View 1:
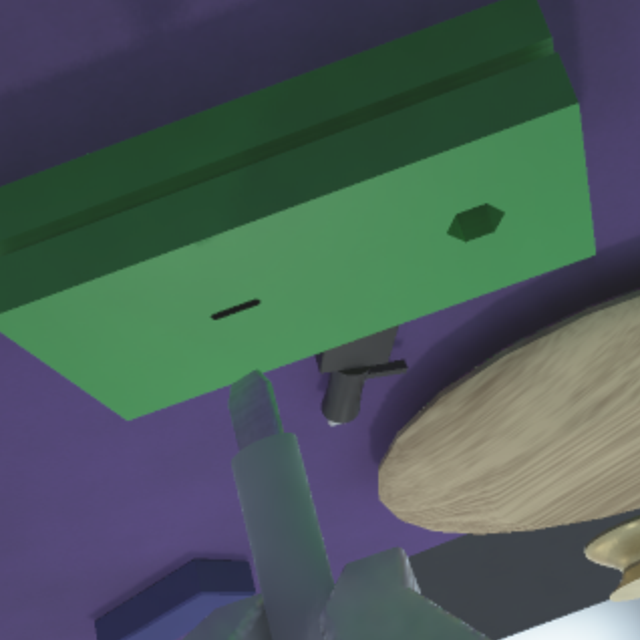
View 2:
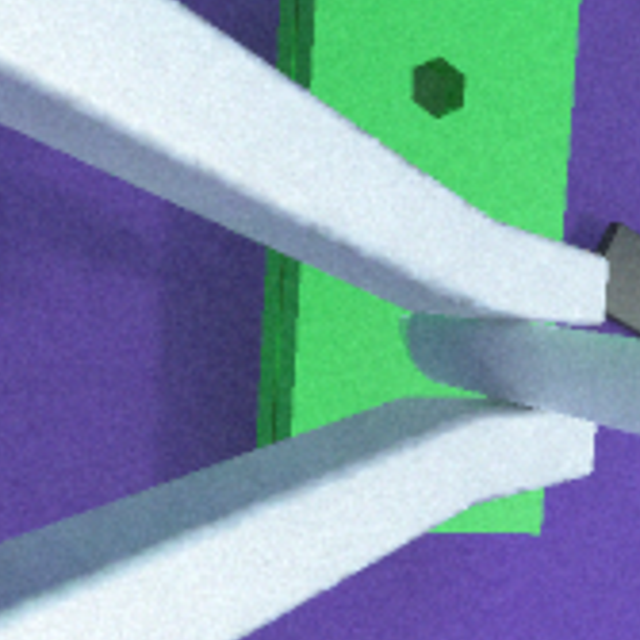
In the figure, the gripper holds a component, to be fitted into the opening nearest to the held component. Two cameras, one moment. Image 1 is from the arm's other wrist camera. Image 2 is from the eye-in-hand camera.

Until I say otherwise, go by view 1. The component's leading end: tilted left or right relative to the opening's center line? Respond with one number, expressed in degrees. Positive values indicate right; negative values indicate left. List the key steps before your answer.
Leading end at (245, 378)
20 mm back along its center line: (289, 557)
If it were straight, that would be at (289, 557)
The difference has a component of 0.2 px right
At about 10.54 px/mm, that's 0.2 / 10.54 = 0.0 mm
Its back end leans asin(0.0 / 20) = 0° that way
Final answer: 0

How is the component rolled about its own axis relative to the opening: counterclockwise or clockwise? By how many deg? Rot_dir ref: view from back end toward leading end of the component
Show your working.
Across its leading end, its midline runs from (232, 386) to (258, 369)
Matched to the opening, that would run from (228, 384) to (262, 372)
So it's rolled about 23° counterclockwise
Final answer: counterclockwise, 23°

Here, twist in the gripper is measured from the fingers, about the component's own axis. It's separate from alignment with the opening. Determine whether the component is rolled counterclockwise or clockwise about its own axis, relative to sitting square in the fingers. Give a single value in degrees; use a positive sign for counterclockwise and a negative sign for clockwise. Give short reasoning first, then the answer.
Across its leading end, its midline runs from (232, 386) to (258, 369)
Square in the fingers, that would run from (228, 384) to (262, 372)
So it's rolled about 23° counterclockwise
Final answer: 23

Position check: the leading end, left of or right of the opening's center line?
left

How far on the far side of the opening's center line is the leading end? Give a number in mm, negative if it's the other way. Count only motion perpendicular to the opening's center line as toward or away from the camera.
-5.7

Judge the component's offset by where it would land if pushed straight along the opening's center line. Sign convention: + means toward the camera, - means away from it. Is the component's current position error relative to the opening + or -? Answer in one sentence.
The error is +.
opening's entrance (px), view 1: (235, 309)
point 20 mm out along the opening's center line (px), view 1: (275, 469)
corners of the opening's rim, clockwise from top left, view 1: (208, 315), (257, 297), (262, 303), (214, 321)
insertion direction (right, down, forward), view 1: [-0.29, -0.90, 0.32]
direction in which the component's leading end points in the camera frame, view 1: [-0.29, -0.90, 0.32]
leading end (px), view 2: (405, 340)
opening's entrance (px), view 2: (421, 344)
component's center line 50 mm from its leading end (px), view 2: (602, 379)
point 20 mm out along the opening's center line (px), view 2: (485, 357)
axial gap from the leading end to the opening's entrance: 11.6 mm
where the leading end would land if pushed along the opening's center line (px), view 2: (372, 333)
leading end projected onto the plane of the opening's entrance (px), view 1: (222, 283)
